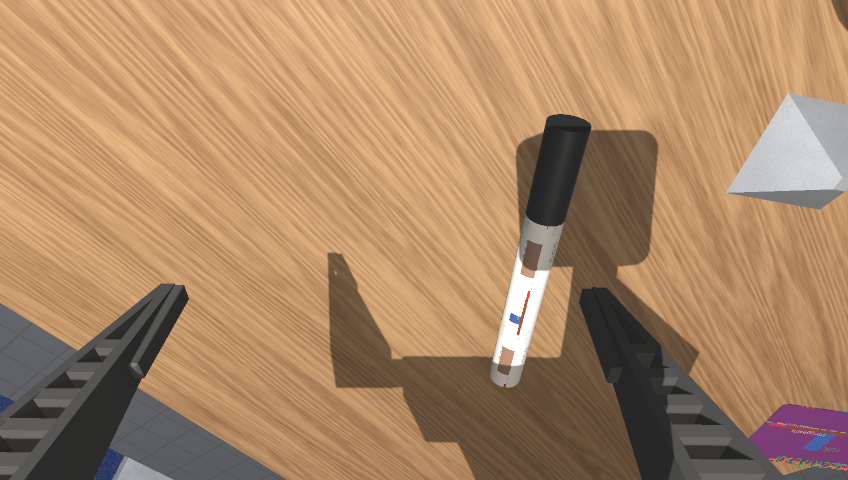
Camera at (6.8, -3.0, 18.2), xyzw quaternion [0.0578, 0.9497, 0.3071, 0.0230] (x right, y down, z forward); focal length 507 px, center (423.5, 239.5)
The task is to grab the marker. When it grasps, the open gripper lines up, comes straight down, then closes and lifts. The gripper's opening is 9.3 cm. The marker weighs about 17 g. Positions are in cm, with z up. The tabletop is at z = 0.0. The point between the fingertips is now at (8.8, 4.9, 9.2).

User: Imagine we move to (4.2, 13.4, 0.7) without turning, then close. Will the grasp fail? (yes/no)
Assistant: no

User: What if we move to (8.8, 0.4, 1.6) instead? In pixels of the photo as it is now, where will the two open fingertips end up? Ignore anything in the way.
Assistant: (225, 15) and (528, 17)

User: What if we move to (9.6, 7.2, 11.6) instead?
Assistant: (151, 442) and (563, 446)

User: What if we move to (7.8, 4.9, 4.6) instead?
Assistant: (276, 189) and (578, 191)

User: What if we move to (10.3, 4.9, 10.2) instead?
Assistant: (106, 325) and (521, 329)
